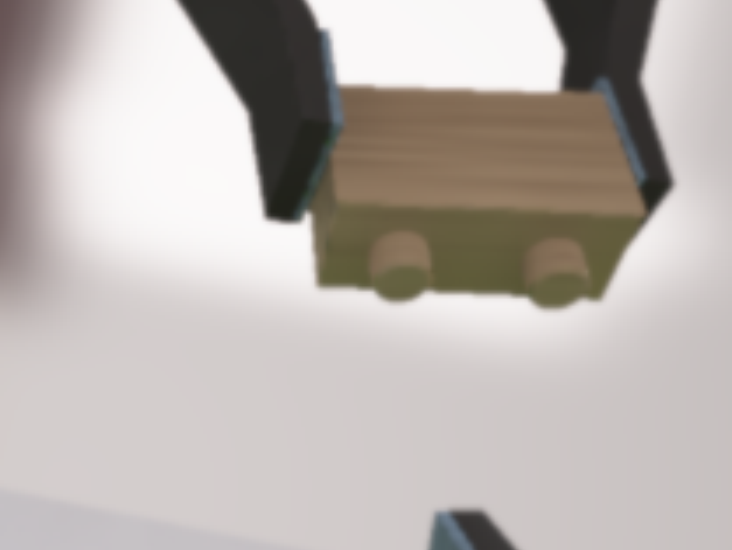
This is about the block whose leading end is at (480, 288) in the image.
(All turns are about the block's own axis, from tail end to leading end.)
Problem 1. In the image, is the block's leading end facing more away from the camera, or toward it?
Toward

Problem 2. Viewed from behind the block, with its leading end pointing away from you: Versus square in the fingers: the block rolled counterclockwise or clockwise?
Clockwise
